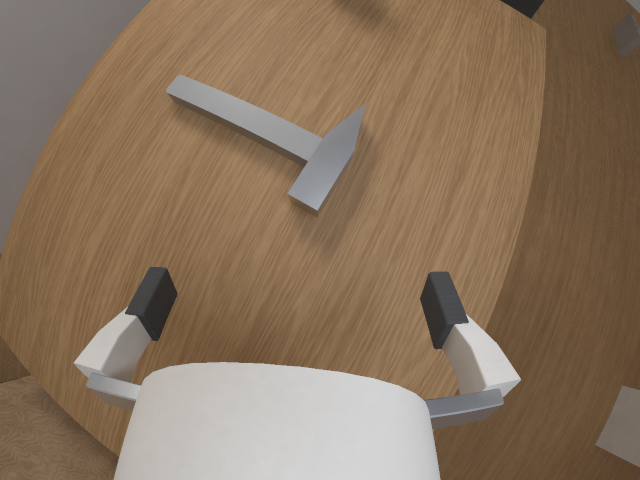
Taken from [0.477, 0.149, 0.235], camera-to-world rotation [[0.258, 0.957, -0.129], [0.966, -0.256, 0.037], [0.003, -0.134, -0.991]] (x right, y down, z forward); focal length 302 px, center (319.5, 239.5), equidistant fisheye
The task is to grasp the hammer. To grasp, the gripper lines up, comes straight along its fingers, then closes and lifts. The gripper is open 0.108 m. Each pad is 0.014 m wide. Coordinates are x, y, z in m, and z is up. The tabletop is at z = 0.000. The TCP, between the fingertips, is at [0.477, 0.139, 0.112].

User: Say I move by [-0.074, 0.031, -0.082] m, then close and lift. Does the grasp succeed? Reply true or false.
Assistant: false

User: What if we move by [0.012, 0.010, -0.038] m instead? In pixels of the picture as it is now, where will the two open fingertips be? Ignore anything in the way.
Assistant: [226, 299] and [423, 301]

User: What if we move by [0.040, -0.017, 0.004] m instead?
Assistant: [161, 375] and [410, 387]

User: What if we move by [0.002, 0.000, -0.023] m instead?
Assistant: [194, 286] and [409, 290]

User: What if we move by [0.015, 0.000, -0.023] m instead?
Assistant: [200, 311] and [415, 314]
